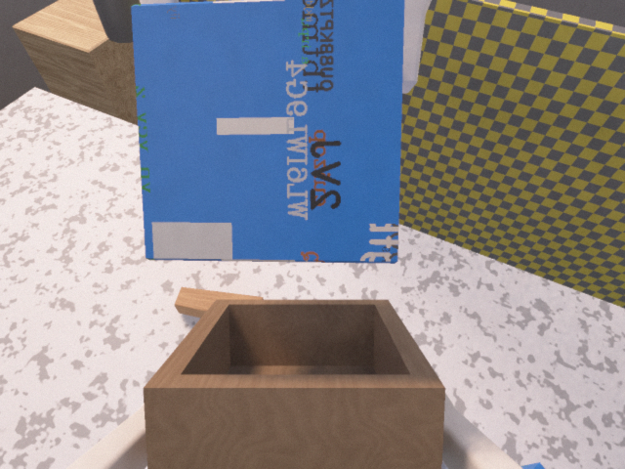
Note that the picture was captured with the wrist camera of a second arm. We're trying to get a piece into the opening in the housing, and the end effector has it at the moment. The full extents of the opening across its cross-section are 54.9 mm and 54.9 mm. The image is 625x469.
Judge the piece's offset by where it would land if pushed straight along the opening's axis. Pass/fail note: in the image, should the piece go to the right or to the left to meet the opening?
To the right
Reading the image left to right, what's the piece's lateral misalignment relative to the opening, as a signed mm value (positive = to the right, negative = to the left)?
-3.5 mm
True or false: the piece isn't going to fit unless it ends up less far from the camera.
False
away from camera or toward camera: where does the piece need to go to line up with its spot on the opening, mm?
away from camera, 7.1 mm
